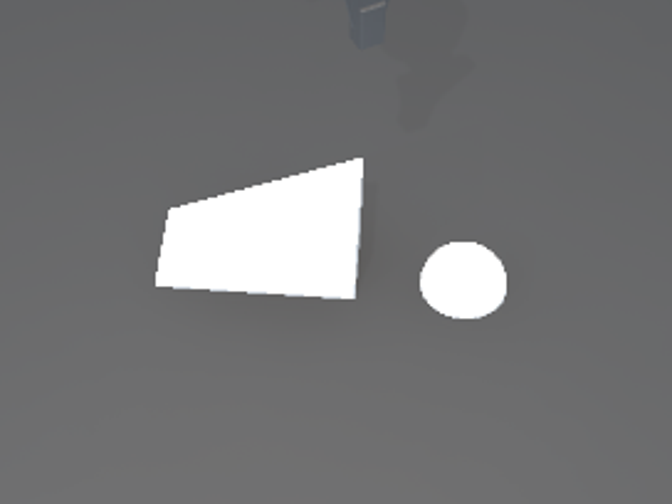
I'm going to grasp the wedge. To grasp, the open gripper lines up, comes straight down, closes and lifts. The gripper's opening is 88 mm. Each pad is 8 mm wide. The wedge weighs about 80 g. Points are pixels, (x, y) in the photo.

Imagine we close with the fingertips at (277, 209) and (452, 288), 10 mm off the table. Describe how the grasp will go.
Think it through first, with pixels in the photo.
Way in: a finger hits the wedge at (278, 181).
Answer: A finger hits the wedge on the way in.
